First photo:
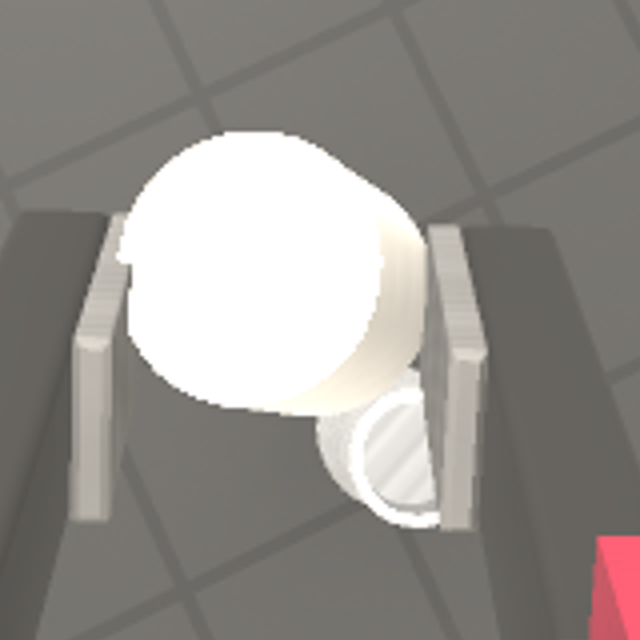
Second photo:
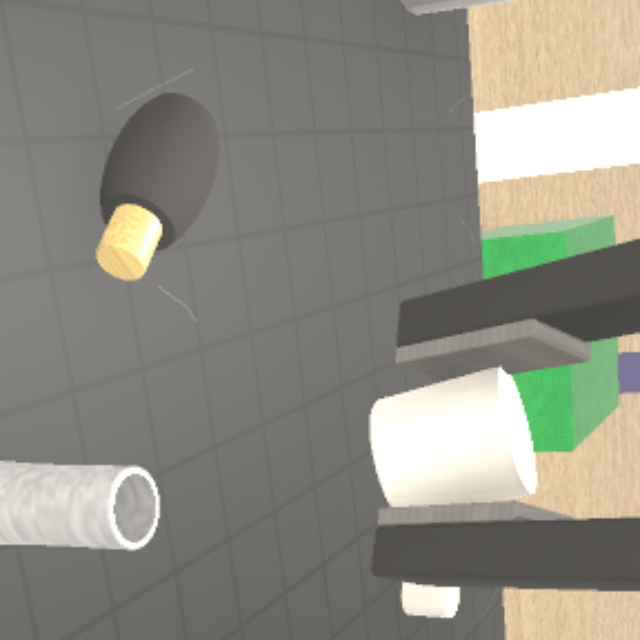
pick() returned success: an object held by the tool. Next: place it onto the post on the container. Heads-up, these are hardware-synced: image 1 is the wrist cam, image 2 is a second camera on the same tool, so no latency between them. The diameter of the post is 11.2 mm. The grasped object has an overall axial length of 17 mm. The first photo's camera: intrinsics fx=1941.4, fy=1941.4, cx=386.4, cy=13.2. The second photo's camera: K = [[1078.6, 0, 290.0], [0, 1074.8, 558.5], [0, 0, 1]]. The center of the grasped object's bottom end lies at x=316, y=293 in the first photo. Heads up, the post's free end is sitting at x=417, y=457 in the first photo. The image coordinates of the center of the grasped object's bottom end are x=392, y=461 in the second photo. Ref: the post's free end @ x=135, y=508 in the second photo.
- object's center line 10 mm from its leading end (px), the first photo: x=276, y=278
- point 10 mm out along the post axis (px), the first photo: x=426, y=464
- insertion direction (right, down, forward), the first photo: [-0.05, 0.17, 0.98]
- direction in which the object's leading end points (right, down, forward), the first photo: [0.21, 0.23, 0.95]
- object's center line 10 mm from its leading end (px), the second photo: x=467, y=442
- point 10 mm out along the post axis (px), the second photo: x=198, y=510
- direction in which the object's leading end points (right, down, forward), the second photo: [-0.90, 0.20, 0.39]
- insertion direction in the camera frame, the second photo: [-0.87, -0.05, 0.48]
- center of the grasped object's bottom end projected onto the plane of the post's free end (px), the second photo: x=194, y=459
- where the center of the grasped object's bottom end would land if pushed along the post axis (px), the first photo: x=310, y=305
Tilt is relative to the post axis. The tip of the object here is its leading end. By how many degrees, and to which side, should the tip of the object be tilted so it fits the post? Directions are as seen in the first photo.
15° to the left
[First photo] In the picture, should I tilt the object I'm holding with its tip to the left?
Yes
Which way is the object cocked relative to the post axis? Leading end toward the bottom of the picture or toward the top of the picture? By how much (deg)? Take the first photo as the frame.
4° down
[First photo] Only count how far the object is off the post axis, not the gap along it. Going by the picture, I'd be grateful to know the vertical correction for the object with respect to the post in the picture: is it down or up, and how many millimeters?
Down, 12.4 mm
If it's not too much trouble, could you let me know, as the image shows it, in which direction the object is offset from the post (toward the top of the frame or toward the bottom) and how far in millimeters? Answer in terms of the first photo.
Toward the top of the frame, 12.4 mm
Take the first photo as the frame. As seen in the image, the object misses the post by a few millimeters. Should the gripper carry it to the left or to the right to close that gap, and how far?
To the right, 8.9 mm
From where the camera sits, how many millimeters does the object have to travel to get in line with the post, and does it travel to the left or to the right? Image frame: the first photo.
8.9 mm, to the right
